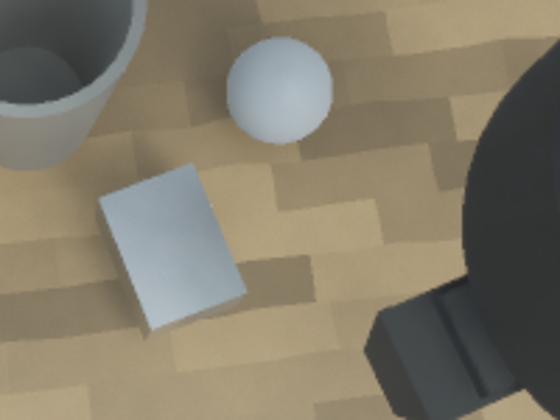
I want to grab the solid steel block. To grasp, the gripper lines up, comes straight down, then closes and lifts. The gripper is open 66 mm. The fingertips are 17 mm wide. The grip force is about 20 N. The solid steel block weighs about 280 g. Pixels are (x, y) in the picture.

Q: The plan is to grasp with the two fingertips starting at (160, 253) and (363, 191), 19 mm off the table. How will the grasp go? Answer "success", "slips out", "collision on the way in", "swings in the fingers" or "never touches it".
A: collision on the way in
